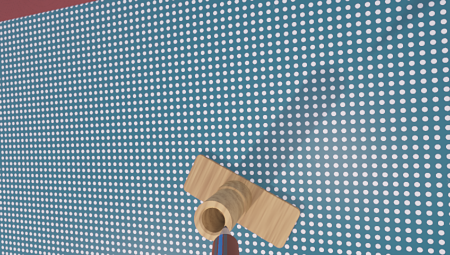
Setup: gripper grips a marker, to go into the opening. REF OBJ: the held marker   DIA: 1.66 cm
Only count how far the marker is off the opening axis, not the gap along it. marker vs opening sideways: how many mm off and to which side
15 mm, right
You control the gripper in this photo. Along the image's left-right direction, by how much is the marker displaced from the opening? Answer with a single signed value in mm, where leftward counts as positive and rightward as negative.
-15 mm
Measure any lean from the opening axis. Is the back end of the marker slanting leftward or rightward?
It slants rightward.
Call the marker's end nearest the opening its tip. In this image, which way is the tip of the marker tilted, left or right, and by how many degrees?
Left, 17 degrees
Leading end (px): (225, 226)
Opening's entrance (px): (212, 220)
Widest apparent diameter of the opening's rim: 26 px
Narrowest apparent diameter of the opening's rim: 23 px
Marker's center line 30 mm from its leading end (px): (225, 244)
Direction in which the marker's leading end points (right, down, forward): [0.00, 0.00, 1.00]
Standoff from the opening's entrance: 1.2 cm
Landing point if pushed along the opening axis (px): (230, 221)
